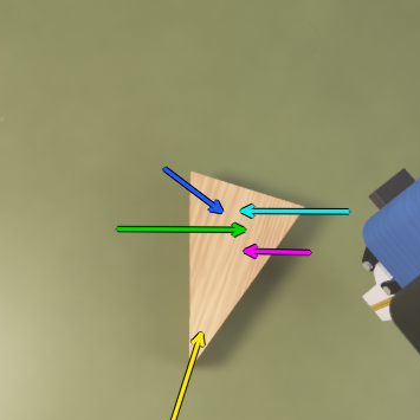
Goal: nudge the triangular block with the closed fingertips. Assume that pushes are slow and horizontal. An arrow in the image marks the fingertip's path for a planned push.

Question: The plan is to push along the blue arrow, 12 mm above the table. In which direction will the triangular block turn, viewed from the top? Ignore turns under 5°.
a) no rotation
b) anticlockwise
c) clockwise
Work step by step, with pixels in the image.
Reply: The push goes from (165, 169) to (220, 211).
In the image, it goes mostly right.
The center of mass is at (227, 251).
The push's line passes above the center of mass.
Pushing right, above the center of mass, turns it clockwise.
Answer: c
